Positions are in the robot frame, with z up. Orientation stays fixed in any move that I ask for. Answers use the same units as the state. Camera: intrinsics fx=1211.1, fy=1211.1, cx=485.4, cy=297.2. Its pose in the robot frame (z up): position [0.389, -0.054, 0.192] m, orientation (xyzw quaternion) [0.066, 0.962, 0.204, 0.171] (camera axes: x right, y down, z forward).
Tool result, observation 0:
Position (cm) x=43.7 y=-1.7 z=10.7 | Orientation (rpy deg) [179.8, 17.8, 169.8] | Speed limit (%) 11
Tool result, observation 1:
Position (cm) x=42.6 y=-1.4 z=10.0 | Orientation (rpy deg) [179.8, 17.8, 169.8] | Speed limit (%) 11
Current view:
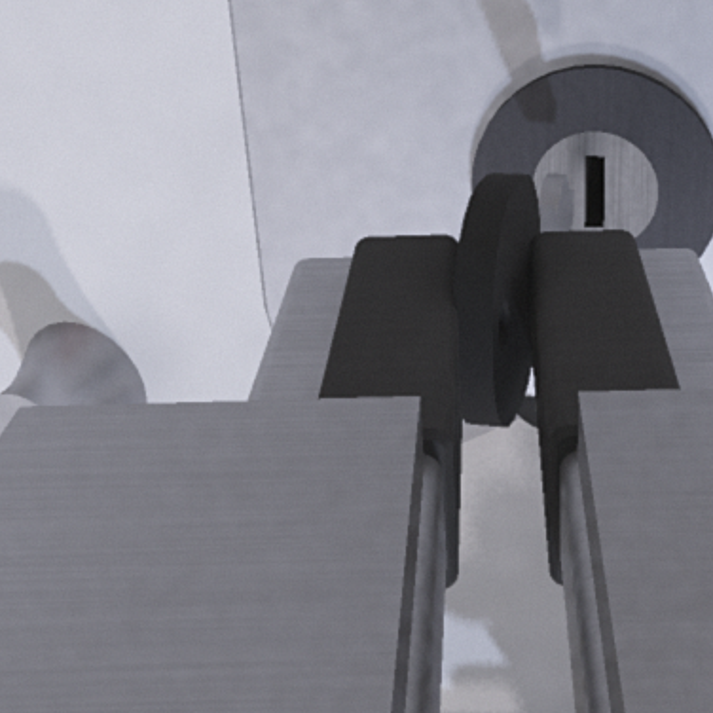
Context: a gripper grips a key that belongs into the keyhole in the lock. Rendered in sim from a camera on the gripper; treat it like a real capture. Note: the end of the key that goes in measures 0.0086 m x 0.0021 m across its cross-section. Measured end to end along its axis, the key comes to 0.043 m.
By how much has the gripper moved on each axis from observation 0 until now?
x=-1.1 y=0.3 z=-0.7
